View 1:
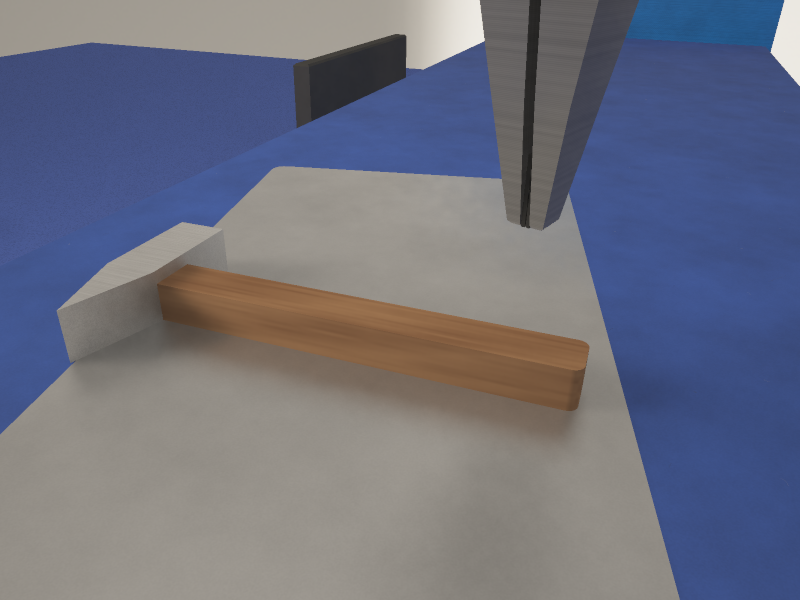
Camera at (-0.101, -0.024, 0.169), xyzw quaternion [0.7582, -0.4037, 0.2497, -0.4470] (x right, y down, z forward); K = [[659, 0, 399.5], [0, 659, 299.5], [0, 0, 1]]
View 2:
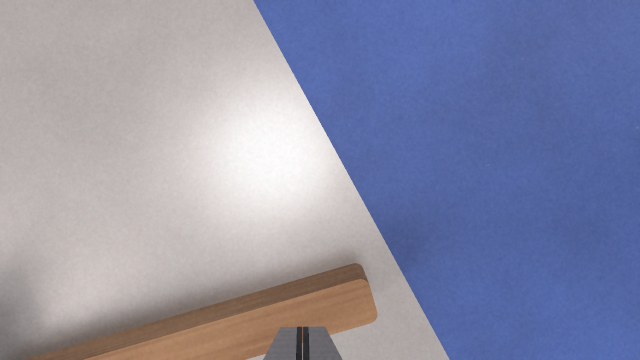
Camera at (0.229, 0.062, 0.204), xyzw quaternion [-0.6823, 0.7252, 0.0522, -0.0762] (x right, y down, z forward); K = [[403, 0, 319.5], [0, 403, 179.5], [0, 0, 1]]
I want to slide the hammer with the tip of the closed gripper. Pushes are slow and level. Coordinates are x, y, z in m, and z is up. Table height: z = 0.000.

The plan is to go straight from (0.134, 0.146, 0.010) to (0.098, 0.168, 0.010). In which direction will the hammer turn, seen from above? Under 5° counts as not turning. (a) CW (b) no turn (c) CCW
a
